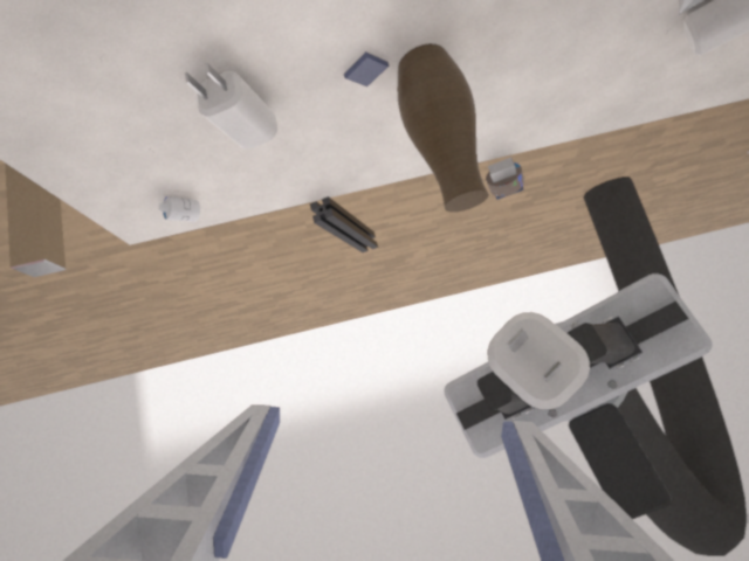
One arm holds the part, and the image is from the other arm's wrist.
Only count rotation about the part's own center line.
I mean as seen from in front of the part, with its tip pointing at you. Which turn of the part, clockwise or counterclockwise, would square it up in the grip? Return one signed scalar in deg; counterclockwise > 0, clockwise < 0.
-19
